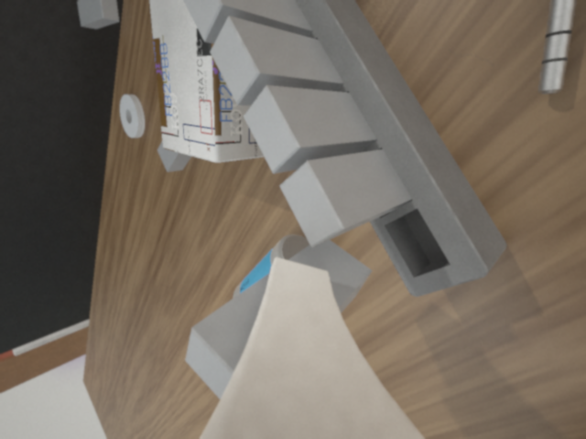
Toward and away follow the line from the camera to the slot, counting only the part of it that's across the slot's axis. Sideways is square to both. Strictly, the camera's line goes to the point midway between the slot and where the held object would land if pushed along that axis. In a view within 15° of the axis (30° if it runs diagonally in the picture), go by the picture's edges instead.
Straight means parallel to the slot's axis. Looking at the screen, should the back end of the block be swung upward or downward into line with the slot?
upward
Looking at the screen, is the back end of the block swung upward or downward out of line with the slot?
downward
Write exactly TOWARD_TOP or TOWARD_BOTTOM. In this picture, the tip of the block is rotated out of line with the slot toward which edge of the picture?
TOWARD_TOP
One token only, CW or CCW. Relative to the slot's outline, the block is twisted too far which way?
CCW
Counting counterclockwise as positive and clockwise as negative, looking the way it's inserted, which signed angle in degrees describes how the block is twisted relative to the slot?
27°
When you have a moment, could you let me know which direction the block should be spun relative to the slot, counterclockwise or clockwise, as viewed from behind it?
Clockwise
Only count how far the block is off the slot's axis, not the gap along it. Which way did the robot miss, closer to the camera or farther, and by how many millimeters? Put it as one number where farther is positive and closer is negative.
+19.6 mm
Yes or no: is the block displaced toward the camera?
No
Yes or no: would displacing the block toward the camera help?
Yes
